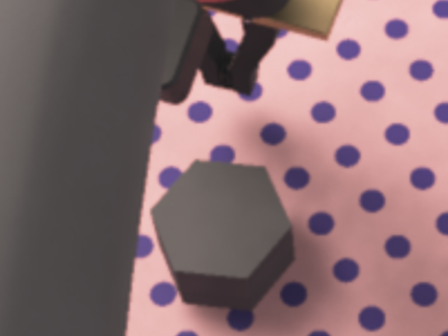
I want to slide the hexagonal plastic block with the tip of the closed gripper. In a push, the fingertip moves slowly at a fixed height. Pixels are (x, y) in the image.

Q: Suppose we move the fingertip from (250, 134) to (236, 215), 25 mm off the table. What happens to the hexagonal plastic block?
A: It slides, and turns clockwise by about 10° (seen from above).
